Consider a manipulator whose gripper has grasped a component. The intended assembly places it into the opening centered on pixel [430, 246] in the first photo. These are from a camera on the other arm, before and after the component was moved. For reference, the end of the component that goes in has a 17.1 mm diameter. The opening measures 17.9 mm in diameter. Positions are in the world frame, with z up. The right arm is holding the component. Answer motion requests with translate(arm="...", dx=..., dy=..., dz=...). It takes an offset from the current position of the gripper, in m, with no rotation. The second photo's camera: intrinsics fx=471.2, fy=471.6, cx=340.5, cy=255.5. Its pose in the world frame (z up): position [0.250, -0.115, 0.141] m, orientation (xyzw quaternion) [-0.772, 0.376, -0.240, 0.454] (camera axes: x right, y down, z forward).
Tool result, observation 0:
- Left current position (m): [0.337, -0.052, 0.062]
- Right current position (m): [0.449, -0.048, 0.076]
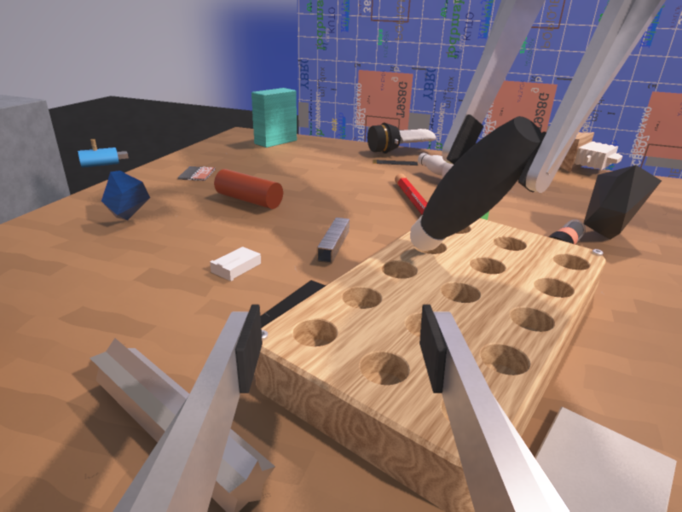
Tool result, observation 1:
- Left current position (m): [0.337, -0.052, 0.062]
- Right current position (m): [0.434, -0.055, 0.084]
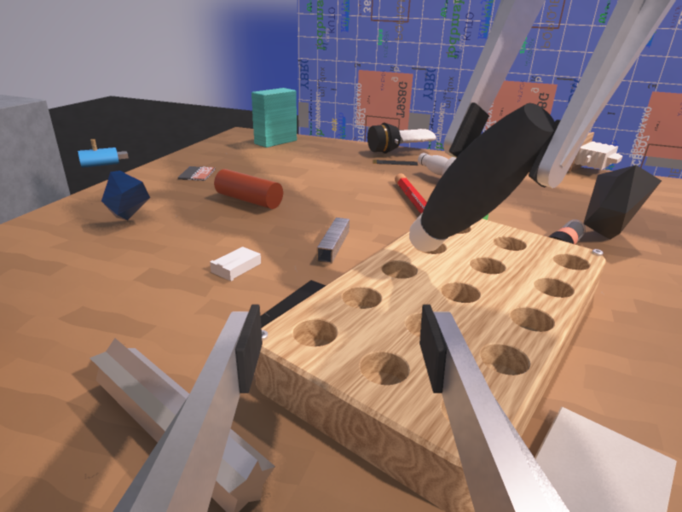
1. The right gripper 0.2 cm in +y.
translate(arm="right", dx=0.000, dy=0.002, dz=0.000)

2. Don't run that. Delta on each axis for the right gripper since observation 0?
[-0.015, -0.007, 0.008]
